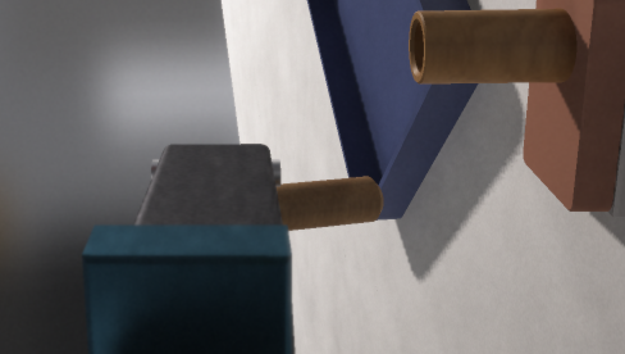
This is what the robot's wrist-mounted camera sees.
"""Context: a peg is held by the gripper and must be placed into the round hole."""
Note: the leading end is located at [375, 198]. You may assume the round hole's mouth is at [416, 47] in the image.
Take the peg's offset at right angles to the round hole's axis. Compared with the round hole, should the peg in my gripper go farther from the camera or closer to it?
It should go closer to the camera.

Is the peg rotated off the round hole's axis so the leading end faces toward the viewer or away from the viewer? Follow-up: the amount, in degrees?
21° away

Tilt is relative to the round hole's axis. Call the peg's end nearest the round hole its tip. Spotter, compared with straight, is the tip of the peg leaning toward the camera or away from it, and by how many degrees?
Away from the camera, 21°

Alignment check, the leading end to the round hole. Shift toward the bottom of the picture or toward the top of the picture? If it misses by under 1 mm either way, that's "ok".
Up

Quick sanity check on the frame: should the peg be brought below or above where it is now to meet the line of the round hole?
Above
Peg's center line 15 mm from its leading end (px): [319, 203]
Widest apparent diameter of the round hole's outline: 51 px
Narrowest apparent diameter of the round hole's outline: 12 px
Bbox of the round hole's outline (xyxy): [410, 22, 422, 72]
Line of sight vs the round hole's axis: 77°
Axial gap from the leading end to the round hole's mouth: 9 mm
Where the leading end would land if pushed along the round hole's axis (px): [412, 198]
